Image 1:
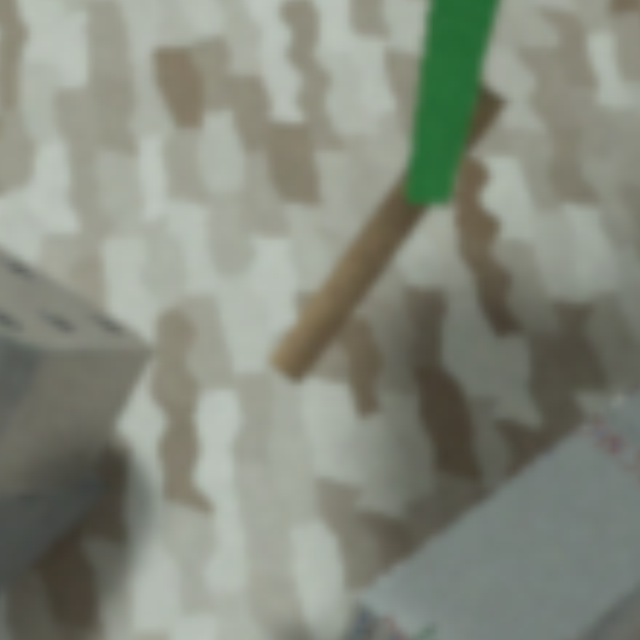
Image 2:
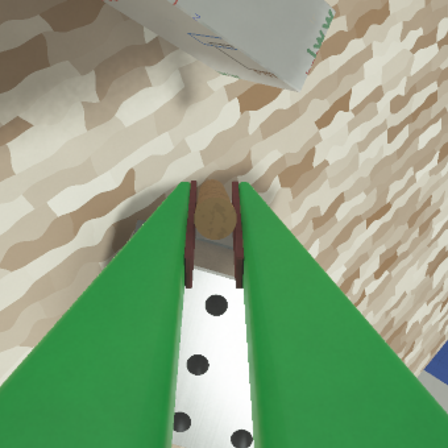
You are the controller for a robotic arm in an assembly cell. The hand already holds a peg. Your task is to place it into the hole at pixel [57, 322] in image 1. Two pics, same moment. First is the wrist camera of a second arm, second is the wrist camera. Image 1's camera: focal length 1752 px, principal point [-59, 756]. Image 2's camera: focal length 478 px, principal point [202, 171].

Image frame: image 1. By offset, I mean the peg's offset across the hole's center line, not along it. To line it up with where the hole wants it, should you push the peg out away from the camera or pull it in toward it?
Push out
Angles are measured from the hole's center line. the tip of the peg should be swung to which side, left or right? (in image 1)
right
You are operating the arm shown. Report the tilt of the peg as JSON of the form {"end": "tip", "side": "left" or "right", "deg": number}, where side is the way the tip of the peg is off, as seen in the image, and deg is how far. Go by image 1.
{"end": "tip", "side": "left", "deg": 6}
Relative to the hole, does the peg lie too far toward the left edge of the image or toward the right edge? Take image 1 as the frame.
It lies too far toward the right edge.
